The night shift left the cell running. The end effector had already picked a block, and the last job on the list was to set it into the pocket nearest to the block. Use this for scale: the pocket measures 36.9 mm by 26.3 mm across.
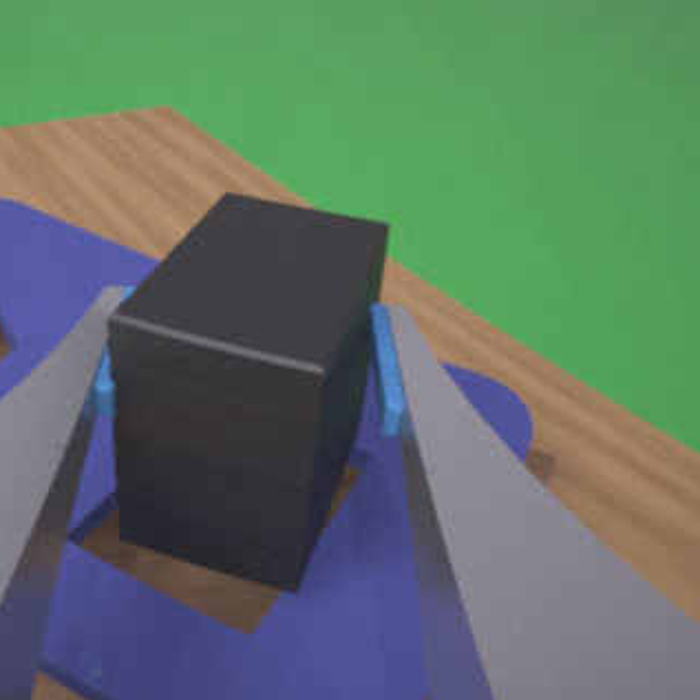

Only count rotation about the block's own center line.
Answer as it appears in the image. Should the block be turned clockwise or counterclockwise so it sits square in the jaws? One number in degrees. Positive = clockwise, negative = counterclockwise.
-17
